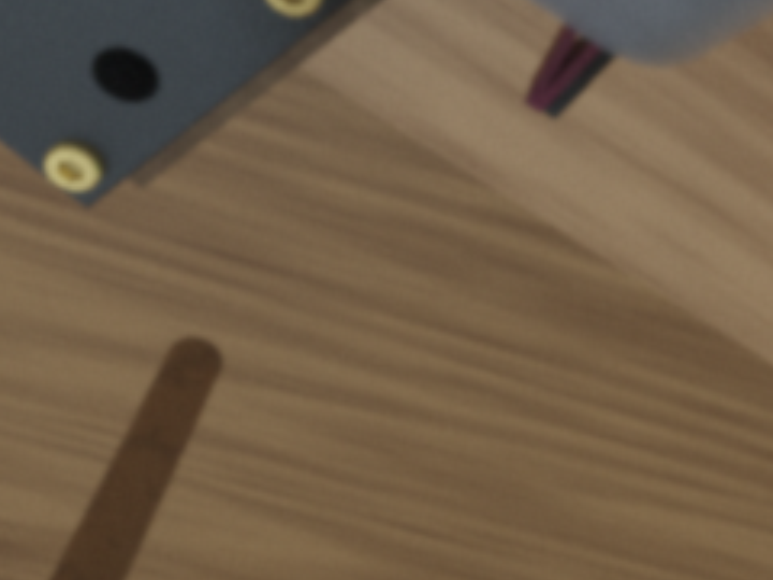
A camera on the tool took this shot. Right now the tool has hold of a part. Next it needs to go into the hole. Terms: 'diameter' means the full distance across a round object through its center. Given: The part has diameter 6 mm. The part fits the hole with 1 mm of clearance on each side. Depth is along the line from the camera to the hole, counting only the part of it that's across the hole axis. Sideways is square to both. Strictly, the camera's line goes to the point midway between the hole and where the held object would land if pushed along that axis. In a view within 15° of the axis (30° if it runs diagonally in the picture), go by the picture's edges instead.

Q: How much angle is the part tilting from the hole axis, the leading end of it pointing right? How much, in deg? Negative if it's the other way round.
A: 0

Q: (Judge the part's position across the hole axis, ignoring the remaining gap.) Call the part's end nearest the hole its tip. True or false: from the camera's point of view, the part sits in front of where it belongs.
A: False

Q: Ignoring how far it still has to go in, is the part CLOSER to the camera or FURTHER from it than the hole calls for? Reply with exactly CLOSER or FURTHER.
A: FURTHER

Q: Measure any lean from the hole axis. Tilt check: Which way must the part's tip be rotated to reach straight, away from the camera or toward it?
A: The tip must be rotated 9° toward the camera.

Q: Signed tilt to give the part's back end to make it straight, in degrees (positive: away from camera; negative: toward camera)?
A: +9°

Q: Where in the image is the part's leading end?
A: (195, 359)

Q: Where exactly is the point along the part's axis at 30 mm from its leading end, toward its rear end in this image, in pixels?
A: (102, 550)

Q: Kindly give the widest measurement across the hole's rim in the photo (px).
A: 72 px

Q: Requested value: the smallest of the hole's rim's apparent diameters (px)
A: 52 px

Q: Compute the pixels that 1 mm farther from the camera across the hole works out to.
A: 6.6

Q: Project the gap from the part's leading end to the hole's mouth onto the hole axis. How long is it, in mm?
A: 28 mm

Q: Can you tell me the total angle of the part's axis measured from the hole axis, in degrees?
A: 9°
